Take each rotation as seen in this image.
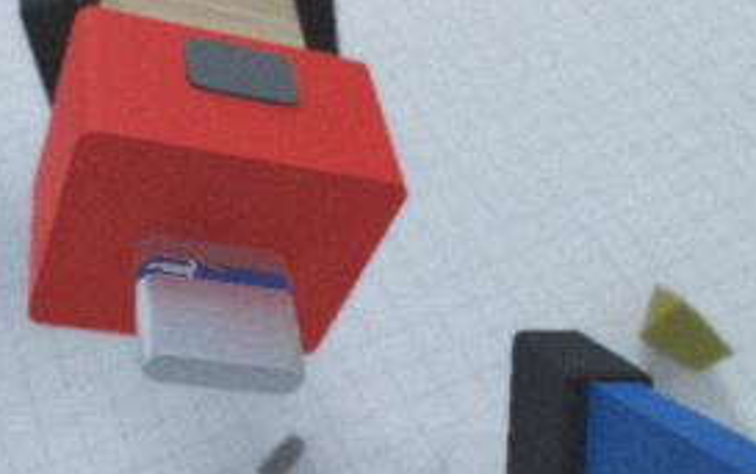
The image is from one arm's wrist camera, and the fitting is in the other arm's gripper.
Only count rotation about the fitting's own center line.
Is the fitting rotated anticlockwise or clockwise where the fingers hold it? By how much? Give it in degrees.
26.2 degrees clockwise

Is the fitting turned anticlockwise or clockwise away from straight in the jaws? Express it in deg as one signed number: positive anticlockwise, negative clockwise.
-26.2
